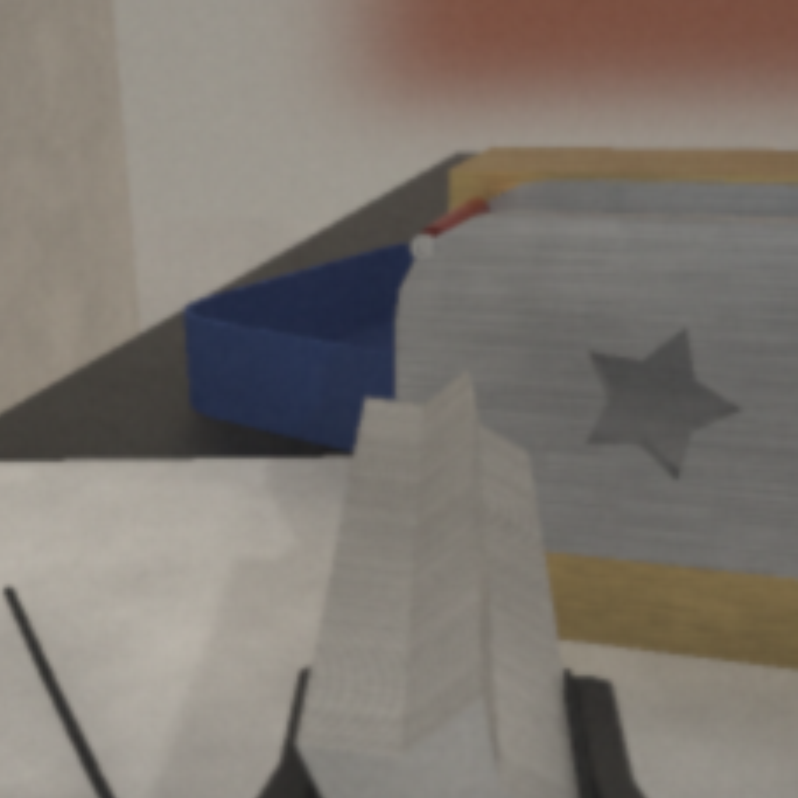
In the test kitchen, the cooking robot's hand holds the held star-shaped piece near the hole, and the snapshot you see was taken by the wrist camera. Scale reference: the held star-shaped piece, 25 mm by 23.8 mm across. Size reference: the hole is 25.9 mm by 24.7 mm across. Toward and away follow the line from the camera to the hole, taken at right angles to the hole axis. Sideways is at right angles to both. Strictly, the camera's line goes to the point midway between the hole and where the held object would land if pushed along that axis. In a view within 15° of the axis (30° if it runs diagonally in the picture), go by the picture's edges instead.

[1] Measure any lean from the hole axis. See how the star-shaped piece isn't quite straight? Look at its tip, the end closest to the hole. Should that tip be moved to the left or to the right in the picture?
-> Right
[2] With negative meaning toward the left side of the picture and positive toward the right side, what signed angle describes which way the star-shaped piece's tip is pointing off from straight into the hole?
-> -13°
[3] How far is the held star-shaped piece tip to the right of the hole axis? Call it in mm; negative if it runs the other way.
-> -24.4
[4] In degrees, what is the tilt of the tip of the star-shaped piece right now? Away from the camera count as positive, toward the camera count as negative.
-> +7°
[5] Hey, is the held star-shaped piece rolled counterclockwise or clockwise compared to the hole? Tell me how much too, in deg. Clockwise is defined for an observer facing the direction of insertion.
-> 2° clockwise
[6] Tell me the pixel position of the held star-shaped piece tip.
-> [438, 450]
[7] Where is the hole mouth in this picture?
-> [654, 403]
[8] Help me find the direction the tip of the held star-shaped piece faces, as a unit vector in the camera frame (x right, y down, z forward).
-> [0.08, -0.34, 0.94]
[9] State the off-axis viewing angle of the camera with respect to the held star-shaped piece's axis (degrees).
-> 20
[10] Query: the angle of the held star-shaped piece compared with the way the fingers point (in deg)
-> 0
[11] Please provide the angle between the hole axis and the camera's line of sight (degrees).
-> 19
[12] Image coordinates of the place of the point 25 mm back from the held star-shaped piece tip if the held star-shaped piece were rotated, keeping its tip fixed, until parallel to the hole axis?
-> [387, 513]
